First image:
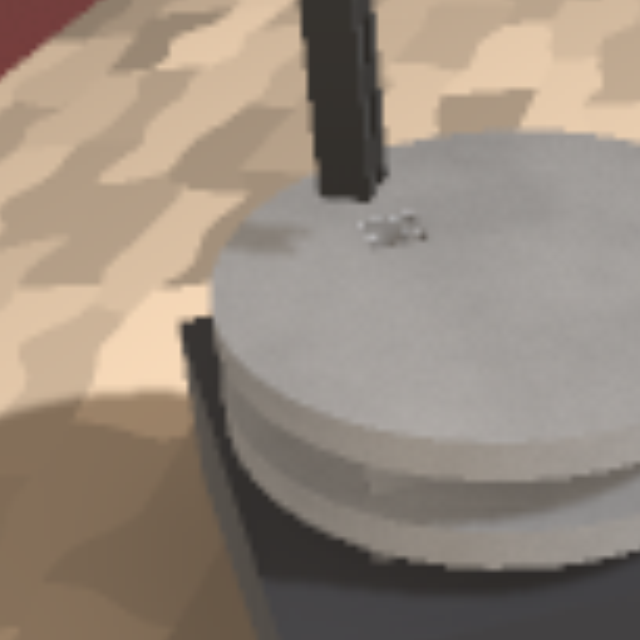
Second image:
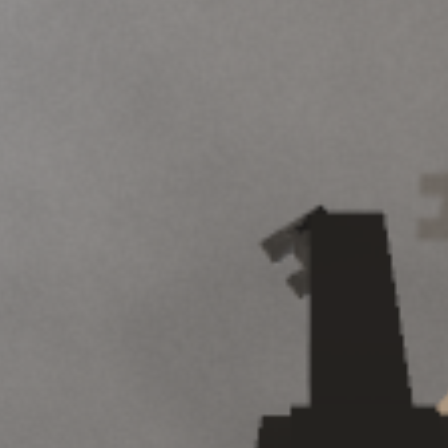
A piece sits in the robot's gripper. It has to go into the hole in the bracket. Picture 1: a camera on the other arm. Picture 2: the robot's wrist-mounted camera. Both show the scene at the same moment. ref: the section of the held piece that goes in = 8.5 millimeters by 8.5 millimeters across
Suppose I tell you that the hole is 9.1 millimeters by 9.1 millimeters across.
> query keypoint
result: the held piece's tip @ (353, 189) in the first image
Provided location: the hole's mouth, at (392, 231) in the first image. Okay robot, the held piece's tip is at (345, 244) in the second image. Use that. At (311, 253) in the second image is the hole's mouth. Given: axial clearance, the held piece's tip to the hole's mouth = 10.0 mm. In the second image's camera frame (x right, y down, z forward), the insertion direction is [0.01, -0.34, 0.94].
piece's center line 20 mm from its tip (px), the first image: (343, 71)
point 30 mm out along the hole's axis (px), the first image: (377, 59)
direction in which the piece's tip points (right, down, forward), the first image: [0.11, 0.80, 0.59]
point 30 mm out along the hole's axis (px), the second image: (313, 367)
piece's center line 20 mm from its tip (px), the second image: (351, 321)
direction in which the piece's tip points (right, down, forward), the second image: [0.02, -0.35, 0.94]
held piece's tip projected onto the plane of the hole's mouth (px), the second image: (342, 213)
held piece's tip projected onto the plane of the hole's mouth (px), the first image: (359, 245)
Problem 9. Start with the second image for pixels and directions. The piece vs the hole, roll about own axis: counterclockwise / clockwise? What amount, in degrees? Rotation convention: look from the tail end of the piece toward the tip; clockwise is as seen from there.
34° clockwise
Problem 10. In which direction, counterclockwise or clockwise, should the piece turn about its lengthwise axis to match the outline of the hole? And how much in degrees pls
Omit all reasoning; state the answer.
34° counterclockwise
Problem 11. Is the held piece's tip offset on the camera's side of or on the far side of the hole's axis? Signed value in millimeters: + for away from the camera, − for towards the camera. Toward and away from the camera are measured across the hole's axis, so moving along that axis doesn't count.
-5.1
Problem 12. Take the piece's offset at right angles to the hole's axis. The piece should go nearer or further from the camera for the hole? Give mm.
Further, 5.1 mm.
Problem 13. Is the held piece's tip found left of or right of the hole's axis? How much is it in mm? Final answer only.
4.1 mm right
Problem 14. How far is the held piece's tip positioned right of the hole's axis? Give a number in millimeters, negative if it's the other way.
4.1
